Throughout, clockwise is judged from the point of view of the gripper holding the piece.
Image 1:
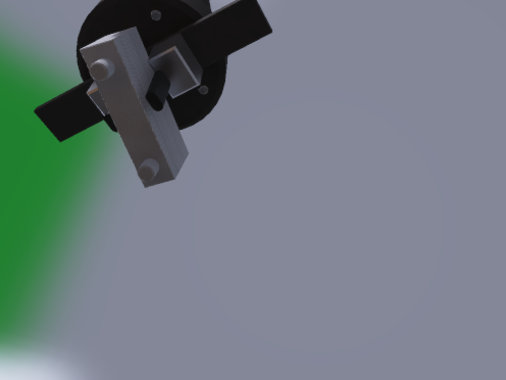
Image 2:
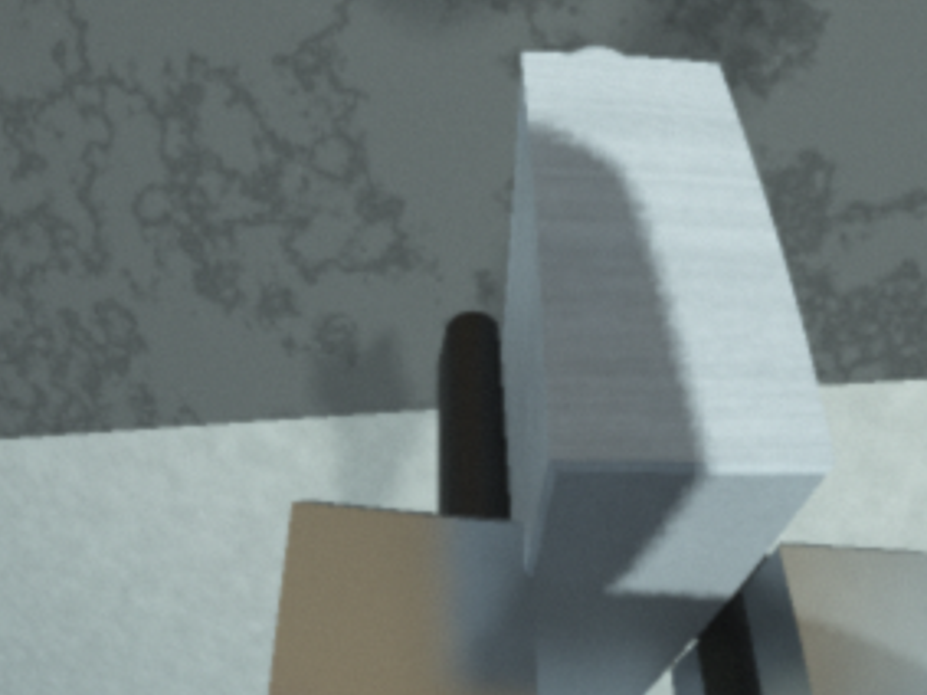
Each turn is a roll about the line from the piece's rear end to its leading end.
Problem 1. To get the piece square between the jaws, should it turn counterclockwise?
no
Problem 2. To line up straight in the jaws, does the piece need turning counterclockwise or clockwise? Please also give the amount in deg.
10° clockwise
